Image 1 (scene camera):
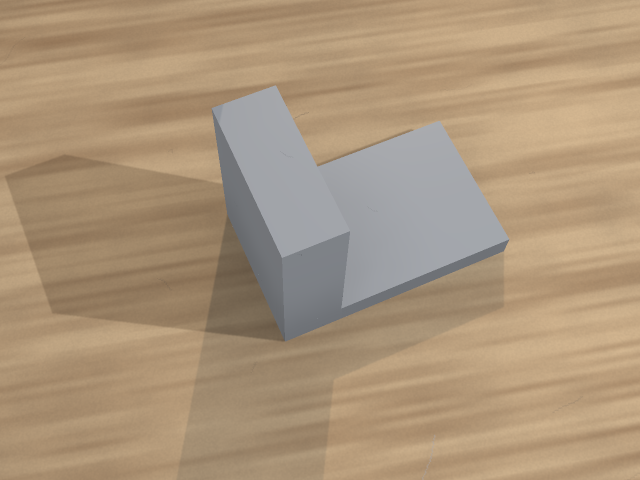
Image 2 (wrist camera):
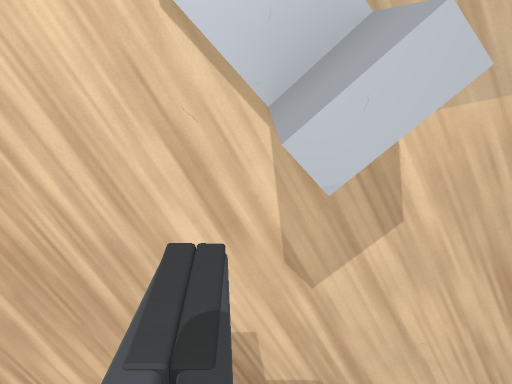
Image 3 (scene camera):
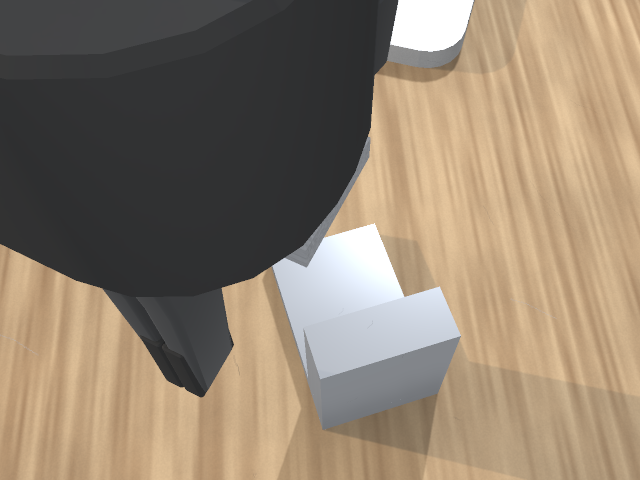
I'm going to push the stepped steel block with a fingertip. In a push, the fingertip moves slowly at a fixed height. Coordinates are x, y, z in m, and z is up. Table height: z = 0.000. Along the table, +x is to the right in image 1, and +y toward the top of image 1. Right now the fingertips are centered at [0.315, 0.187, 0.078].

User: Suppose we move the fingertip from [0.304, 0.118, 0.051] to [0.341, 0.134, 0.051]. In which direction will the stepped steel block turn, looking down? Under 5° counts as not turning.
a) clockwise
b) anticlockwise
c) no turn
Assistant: c
